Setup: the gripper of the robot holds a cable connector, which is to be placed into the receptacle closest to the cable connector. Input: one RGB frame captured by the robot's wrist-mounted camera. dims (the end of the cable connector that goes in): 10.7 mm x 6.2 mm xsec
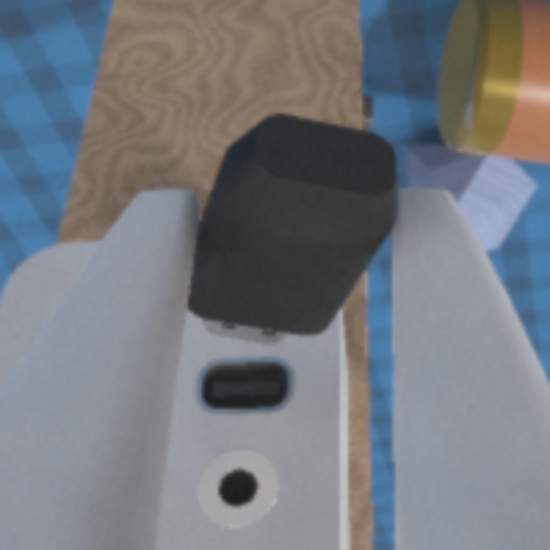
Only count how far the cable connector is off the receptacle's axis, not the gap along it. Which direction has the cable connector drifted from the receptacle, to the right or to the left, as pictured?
It has drifted to the right.
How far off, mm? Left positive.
-1.8 mm
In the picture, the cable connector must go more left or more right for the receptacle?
More left
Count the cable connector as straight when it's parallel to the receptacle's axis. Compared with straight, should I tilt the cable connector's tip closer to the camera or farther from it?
Closer to the camera.
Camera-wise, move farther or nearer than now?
Nearer
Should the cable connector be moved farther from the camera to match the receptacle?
No
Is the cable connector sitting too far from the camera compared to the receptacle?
Yes
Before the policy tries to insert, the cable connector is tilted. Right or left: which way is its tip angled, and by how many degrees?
Left, 17 degrees
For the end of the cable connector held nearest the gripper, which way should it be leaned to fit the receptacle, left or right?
left
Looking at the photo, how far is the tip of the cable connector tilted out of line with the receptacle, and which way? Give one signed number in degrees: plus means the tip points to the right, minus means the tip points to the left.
-17°
